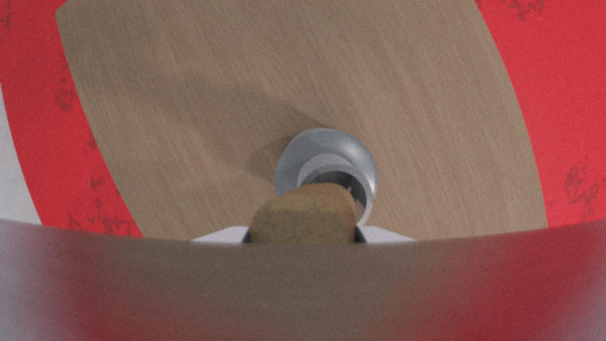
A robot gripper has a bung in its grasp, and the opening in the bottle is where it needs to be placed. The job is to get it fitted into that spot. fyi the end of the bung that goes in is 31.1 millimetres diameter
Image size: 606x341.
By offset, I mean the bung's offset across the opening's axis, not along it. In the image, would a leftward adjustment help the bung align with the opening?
No

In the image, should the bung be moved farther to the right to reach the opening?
Yes

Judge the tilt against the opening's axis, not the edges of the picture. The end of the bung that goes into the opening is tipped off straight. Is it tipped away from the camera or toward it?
away

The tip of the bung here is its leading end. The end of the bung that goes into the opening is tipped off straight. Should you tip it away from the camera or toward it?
toward

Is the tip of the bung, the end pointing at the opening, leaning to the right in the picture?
Yes

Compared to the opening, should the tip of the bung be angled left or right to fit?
Left.
